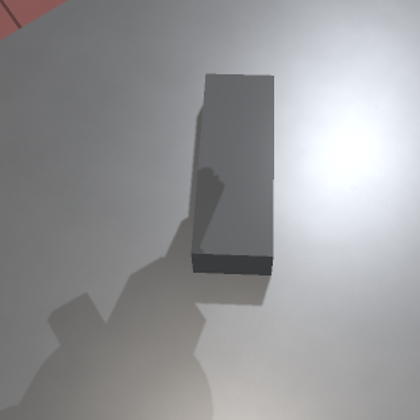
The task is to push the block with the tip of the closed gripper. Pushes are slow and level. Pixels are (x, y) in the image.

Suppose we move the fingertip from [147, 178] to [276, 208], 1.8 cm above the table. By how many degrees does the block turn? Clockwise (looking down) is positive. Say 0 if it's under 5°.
-38
